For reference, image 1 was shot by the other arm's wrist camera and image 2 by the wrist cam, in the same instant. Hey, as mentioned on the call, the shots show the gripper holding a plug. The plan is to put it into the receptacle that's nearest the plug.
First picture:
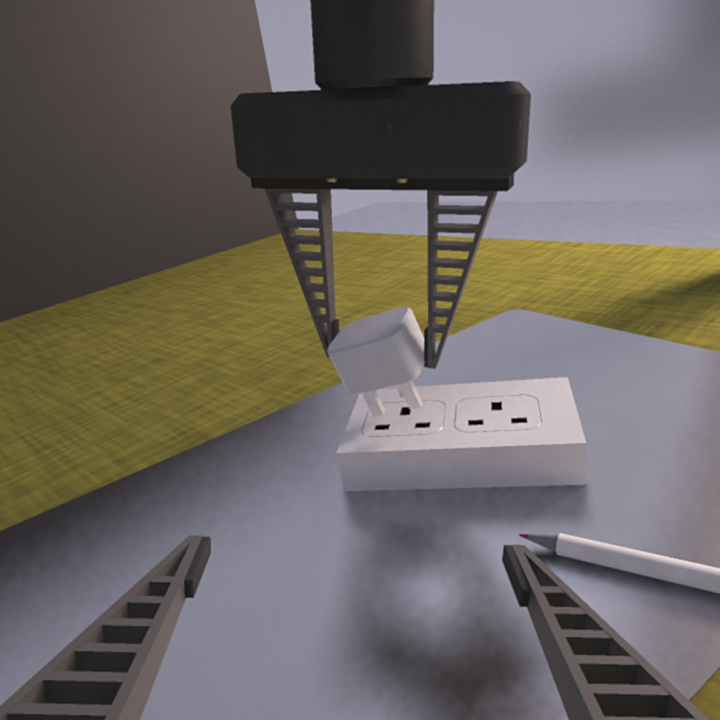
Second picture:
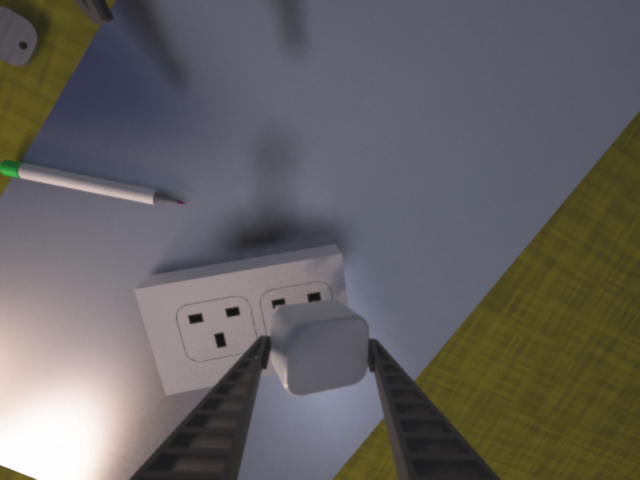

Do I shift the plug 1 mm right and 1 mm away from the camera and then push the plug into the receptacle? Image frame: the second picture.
No. Tilt the plug's back end 15° left and 4° away from the camera, pivoting on its tip. Roll it 10° counterclockwise, as seen from its back end. Then make that move, and push it straight in.
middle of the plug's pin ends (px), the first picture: (402, 401)
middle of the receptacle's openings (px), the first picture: (404, 417)
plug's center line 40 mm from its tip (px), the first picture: (373, 338)
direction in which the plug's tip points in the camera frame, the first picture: [0.41, 0.84, 0.36]
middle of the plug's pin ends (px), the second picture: (298, 321)
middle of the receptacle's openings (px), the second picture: (299, 314)
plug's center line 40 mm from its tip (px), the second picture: (324, 351)
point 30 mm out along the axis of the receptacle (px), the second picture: (302, 339)
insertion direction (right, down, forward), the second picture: [-0.12, -0.24, 0.96]
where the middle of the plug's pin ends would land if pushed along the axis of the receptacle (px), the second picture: (297, 313)
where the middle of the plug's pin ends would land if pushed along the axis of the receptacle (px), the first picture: (405, 418)
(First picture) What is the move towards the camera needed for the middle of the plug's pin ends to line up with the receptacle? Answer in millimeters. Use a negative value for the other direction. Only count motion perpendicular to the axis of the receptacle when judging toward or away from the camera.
-1
